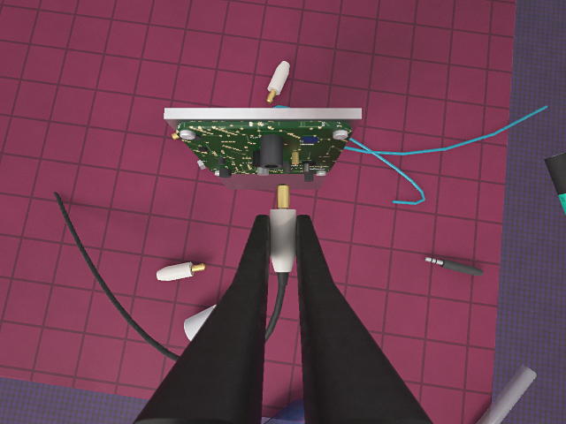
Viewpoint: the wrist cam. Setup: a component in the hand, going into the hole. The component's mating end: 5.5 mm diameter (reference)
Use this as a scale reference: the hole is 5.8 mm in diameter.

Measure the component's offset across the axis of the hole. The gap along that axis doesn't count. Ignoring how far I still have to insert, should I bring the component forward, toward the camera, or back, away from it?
I should bring it forward.
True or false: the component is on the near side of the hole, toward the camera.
False
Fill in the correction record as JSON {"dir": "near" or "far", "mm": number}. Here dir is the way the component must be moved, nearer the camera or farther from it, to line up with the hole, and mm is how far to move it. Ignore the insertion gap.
{"dir": "near", "mm": 6}
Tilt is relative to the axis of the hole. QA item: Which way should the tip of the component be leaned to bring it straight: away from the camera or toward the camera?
The tip should be leaned 4° away from the camera.
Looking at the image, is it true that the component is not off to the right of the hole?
No
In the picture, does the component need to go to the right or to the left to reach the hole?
It needs to go to the left.
